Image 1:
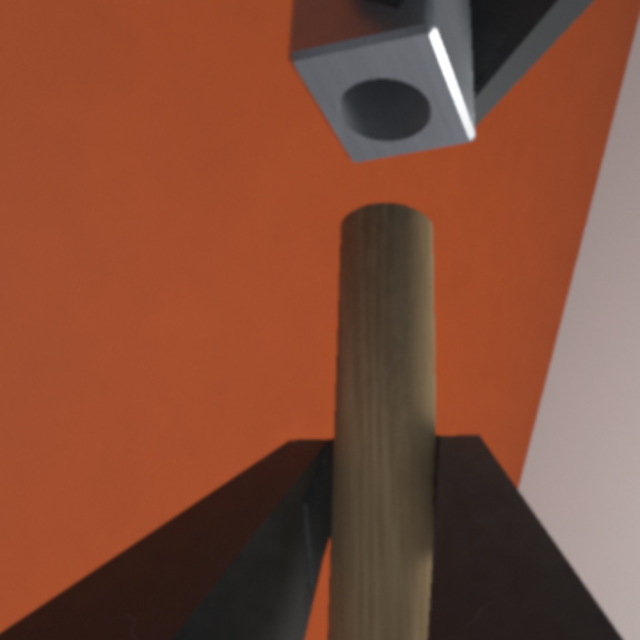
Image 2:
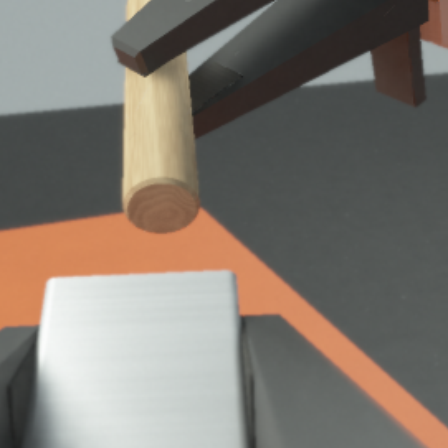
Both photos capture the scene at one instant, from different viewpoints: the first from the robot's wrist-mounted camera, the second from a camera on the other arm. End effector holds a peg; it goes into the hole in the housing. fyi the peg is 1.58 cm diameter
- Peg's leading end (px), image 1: (387, 224)
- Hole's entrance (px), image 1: (385, 111)
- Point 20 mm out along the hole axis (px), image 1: (384, 199)
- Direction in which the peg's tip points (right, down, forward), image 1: [-0.03, -0.93, 0.36]
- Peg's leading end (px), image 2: (161, 209)
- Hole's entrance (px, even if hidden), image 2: (139, 324)
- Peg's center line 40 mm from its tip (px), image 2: (157, 98)
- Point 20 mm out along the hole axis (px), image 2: (142, 245)
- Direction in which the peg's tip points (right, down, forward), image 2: [0.10, 0.70, -0.71]
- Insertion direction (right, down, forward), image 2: [0.06, 0.71, -0.70]
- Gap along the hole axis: 28.3 mm
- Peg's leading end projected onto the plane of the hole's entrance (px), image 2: (160, 316)
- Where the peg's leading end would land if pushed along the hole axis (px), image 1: (388, 95)
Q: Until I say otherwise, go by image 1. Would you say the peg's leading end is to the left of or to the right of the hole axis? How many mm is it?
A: Right, 0.6 mm
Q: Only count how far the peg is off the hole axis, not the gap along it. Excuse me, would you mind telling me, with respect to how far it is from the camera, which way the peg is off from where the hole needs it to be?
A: Too near the camera
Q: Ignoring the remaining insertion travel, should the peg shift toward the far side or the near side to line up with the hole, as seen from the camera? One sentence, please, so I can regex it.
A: It should shift toward the far side.
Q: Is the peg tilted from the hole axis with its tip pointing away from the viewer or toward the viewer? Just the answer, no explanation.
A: Toward
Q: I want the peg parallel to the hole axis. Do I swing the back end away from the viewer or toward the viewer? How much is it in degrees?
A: Toward, 2°
